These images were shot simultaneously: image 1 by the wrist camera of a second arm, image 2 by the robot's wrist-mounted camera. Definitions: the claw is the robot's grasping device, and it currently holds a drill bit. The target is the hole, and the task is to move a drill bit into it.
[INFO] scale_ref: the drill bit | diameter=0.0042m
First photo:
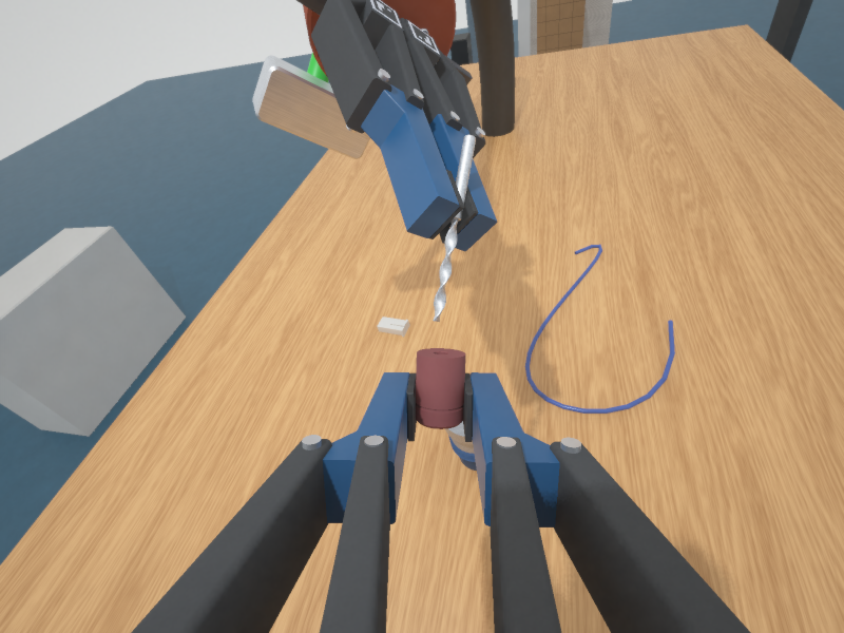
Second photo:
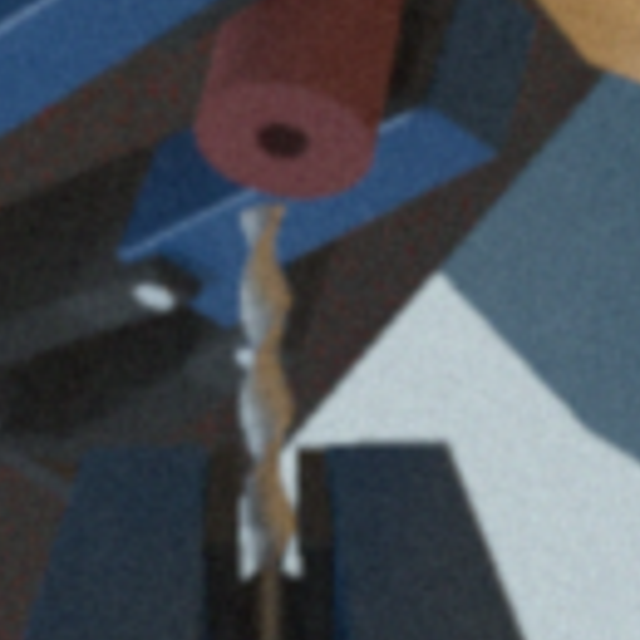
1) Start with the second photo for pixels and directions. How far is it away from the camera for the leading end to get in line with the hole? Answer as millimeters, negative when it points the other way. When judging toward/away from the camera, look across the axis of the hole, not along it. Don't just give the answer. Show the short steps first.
The second photo: leading end at x=263, y=211, hole at x=283, y=142
The first photo: leading end at x=436, y=321, hole at x=441, y=352
Let g be the gap along the axis, d the offset away from the second photo's camera, and s the offset to the right in the second photo
s ≈ -0.4 mm
In the second photo it looks 6.2 mm out along the axis: 0.78 g + 0.62 d = 6.2
In the first photo it looks 10.7 mm out along the axis: 0.98 g - 0.17 d + 0.11 s = 10.7
Solving: g = 10.4 mm, d = -3.1 mm
=> 3.1

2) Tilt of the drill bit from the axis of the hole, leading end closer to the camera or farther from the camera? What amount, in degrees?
farther, 2°

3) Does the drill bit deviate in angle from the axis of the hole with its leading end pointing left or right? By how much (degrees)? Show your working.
Leading end at x=263, y=211
30 mm back along its center line: x=269, y=515
If it were straight, that would be at x=194, y=509
The difference has a component of 74.2 px right
At about 12.72 px/mm, that's 74.2 / 12.72 = 5.8 mm
Its back end leans asin(5.8 / 30) = 11° that way, so its leading end points left
=> left, 11°
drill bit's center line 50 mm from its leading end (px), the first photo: x=462, y=177
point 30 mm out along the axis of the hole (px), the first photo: x=443, y=263
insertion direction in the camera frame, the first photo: [-0.02, 0.99, 0.12]
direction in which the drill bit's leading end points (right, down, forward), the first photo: [-0.18, 0.98, 0.00]
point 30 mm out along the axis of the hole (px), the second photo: x=220, y=418
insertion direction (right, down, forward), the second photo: [0.20, -0.78, 0.59]
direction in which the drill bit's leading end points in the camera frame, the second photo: [0.00, -0.79, 0.61]
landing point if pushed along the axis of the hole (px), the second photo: x=284, y=121
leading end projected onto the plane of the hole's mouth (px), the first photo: x=435, y=351

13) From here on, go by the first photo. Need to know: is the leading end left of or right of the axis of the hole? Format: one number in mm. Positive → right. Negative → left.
-1.9

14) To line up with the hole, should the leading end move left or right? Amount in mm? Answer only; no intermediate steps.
right, 1.9 mm
